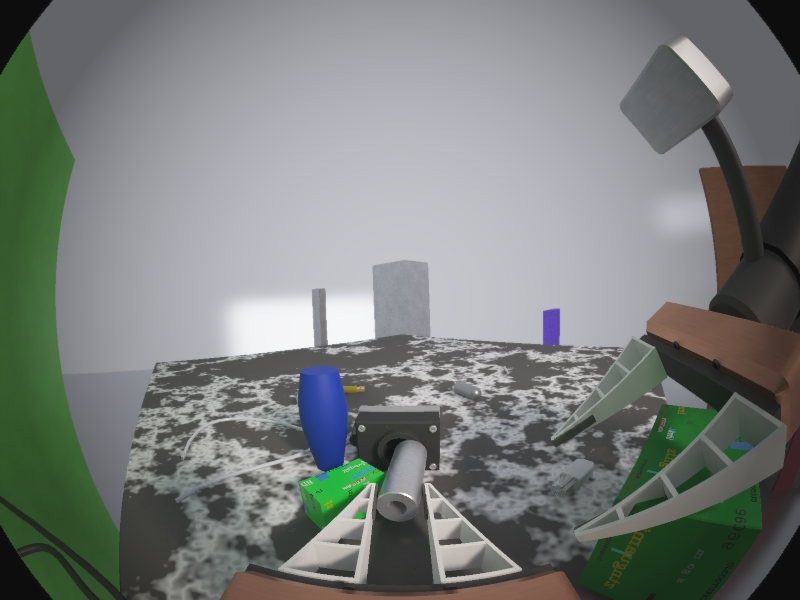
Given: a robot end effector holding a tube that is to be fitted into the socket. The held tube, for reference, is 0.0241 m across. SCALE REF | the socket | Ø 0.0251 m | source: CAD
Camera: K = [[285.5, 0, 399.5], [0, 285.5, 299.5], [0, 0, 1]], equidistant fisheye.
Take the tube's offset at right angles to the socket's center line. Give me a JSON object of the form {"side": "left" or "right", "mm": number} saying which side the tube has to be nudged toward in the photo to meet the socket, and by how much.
{"side": "left", "mm": 8.0}

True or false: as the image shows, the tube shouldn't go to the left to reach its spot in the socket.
False

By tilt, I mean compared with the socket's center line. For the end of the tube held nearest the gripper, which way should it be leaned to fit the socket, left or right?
right
